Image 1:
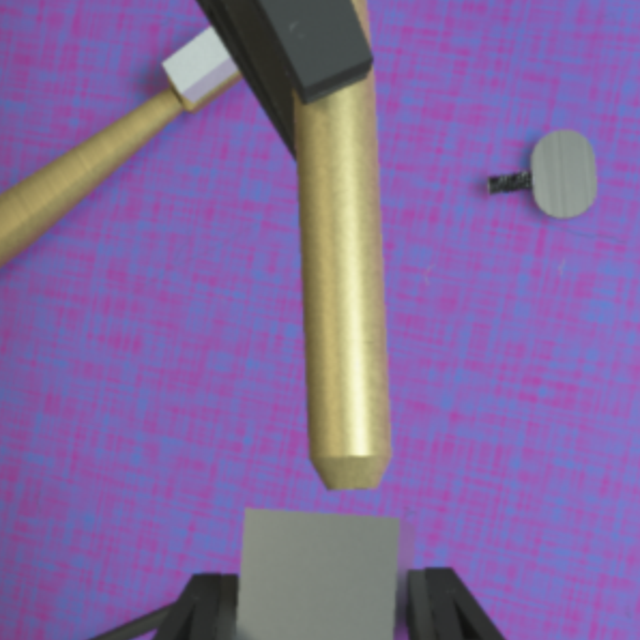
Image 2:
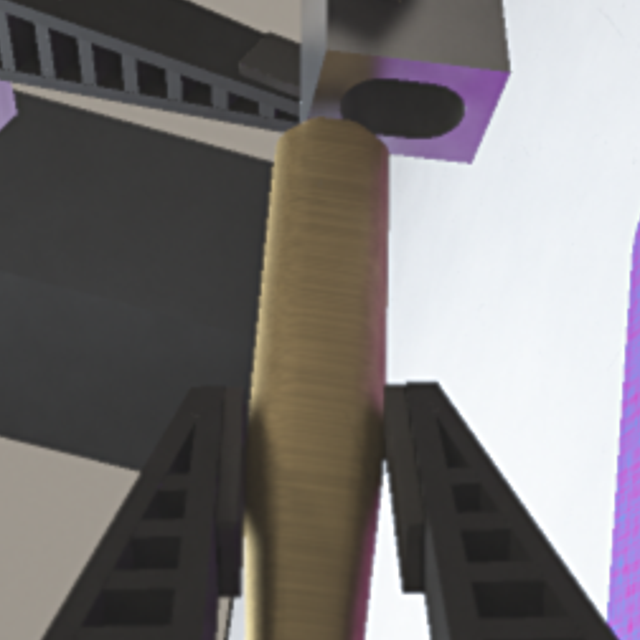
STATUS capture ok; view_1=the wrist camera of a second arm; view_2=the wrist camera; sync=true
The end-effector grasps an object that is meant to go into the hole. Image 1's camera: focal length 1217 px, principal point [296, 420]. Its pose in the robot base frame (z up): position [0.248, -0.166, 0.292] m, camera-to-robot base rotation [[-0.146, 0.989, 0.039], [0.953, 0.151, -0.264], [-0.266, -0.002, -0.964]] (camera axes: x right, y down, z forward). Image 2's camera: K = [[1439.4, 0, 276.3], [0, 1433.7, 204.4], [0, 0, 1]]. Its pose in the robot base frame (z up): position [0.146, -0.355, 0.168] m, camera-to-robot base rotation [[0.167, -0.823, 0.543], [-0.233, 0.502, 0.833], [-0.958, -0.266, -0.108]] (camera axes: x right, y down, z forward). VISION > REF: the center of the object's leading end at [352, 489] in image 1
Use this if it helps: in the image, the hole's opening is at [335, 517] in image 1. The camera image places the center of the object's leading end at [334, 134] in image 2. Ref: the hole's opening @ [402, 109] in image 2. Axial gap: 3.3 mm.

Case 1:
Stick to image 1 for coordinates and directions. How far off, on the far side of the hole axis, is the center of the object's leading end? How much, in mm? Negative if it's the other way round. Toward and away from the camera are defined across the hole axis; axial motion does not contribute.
-9

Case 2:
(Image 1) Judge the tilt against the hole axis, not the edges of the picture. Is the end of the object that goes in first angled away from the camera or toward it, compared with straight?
away

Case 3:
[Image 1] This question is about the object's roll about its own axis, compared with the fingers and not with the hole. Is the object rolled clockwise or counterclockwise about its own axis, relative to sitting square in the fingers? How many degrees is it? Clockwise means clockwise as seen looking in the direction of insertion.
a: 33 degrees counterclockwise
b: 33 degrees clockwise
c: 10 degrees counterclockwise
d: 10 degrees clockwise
d

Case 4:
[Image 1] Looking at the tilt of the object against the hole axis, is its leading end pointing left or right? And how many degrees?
right, 6 degrees

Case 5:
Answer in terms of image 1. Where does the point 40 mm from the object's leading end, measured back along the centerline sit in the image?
[338, 178]

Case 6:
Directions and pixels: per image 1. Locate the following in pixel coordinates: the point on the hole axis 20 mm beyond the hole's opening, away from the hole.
[345, 370]

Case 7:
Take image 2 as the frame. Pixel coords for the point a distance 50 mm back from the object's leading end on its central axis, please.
[316, 436]

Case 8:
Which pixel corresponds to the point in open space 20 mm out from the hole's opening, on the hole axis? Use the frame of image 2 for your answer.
[408, 225]

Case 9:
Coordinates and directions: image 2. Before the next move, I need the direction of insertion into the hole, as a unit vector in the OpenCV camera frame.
[0.01, -0.79, 0.62]

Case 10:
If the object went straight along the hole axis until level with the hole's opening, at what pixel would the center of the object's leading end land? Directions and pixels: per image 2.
[333, 116]

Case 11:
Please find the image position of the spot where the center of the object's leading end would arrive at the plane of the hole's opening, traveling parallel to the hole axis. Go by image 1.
[350, 515]

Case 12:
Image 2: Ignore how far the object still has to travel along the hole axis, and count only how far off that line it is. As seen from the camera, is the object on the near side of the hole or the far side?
far

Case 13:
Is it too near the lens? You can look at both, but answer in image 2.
No
